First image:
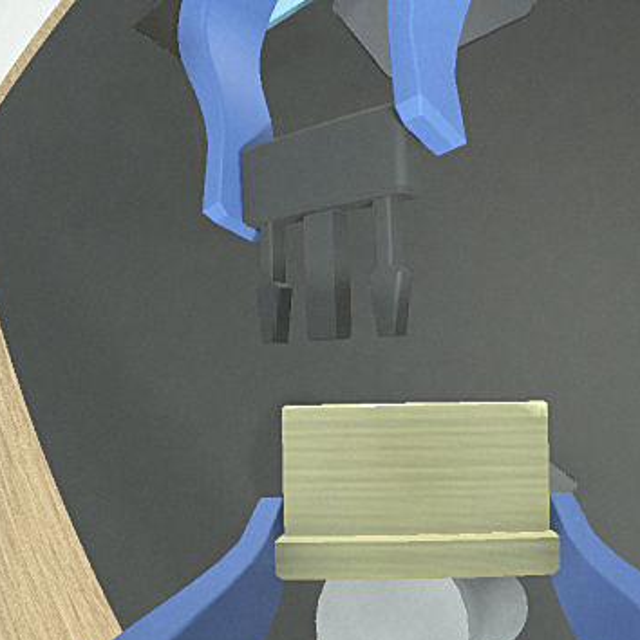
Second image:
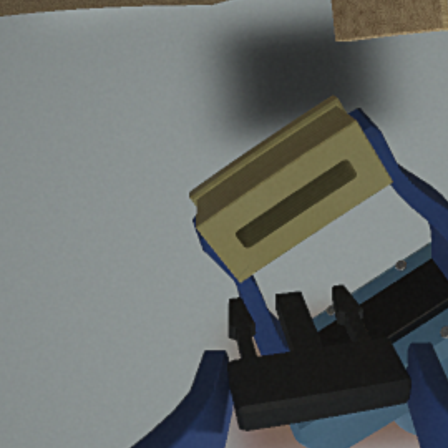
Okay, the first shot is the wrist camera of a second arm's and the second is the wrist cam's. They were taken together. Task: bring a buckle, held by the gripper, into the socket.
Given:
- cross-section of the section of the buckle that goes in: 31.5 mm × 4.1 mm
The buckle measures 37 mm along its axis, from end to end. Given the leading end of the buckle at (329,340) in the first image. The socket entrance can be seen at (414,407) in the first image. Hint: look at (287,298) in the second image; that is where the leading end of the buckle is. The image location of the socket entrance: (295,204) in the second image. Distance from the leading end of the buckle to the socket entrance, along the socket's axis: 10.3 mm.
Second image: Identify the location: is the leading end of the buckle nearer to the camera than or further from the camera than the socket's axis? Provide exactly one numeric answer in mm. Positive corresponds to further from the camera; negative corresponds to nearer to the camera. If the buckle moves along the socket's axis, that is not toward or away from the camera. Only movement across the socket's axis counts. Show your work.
The second image: leading end at (287,298), socket at (295,204)
The first image: leading end at (329,340), socket at (414,407)
Let g be the gap along the axis, d the offset away from the second image's camera, and s the offset to the right in the second image
s ≈ -9.7 mm
In the second image it looks 19.4 mm out along the axis: 0.35 g + 0.93 d + 0.09 s = 19.4
In the first image it looks 11.5 mm out along the axis: 1.0 g + 0.08 d + 0.02 s = 11.5
Solving: g = 10.3 mm, d = 17.9 mm
Answer: +17.9
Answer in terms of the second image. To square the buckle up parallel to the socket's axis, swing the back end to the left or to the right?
Left
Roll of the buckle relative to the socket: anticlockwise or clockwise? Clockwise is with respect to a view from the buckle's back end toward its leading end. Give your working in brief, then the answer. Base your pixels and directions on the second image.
Across its leading end, its midline runs from (228,305) to (344,291)
Matched to the socket, that would run from (239,329) to (337,266)
So it's rolled about 32° clockwise
Answer: Clockwise
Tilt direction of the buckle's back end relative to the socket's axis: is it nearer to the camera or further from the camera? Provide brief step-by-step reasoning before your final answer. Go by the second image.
If it were straight, the buckle would be seen about 29° from end-on
It's seen about 38° from end-on
Its back end leans 38 - 29 = 9° further from the camera, so its leading end points nearer to the camera
Answer: Further
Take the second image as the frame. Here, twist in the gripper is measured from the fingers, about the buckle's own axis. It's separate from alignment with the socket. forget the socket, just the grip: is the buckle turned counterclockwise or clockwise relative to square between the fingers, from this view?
clockwise
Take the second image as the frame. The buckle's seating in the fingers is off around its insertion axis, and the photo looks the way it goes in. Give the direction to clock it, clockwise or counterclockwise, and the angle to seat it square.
counterclockwise, 4°
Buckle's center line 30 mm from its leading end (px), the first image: (324,165)
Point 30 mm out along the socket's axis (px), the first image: (412,253)
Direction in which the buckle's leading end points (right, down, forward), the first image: [0.03, 0.99, 0.15]
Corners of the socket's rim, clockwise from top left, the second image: (233,233), (347,157), (358,175), (246,250)
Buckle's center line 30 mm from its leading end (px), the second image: (319,384)
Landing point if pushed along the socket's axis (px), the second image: (282,279)
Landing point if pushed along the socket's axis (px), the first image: (329,401)
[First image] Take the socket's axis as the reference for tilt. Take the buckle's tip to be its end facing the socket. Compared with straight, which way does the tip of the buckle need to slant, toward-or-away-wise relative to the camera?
Toward the camera
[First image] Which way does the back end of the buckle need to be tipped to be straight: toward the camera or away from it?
The back end needs to be tipped away from the camera.
